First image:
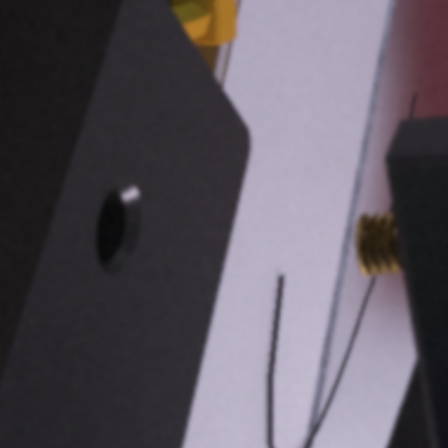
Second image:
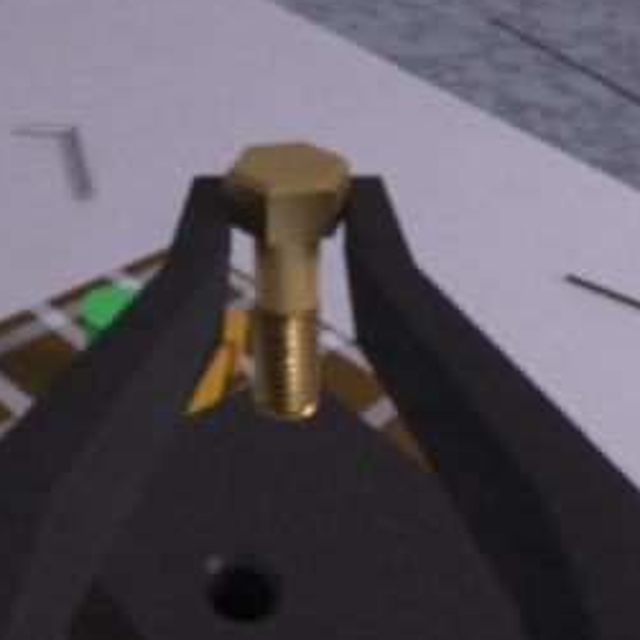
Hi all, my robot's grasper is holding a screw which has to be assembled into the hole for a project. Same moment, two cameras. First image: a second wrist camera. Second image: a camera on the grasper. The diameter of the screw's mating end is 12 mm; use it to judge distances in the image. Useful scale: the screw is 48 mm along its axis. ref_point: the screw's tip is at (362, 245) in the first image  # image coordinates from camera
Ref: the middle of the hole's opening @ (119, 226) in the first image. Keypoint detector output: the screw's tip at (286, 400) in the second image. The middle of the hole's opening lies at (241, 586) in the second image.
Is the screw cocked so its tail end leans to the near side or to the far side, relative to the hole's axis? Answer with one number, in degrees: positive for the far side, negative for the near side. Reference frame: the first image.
-2

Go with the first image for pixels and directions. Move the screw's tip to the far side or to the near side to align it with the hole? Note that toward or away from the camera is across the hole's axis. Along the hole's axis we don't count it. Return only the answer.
Near side

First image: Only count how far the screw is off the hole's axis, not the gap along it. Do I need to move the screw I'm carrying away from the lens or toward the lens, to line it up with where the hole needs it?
I need to move it toward the lens.

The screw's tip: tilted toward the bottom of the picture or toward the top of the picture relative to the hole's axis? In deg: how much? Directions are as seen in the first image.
Down, 8°

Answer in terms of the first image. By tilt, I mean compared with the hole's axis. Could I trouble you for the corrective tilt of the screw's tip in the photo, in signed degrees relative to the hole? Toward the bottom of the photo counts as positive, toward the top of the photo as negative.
-8°

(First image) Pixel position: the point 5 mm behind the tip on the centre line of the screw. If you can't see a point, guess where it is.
(389, 243)

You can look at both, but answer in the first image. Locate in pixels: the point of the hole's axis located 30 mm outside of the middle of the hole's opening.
(284, 239)

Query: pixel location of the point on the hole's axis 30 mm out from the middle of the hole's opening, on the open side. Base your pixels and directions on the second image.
(262, 469)

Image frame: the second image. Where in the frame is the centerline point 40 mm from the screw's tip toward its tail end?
(287, 204)

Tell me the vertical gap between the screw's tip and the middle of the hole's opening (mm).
43.2 mm

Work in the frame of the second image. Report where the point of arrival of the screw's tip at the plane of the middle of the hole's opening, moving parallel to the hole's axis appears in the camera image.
(253, 570)

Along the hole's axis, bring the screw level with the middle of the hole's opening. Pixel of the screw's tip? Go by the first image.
(131, 228)

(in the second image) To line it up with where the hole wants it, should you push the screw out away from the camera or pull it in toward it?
Pull in

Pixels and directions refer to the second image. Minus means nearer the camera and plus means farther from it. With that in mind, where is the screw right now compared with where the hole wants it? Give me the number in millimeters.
+4.3 mm

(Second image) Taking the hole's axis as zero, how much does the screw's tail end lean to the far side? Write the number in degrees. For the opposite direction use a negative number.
1
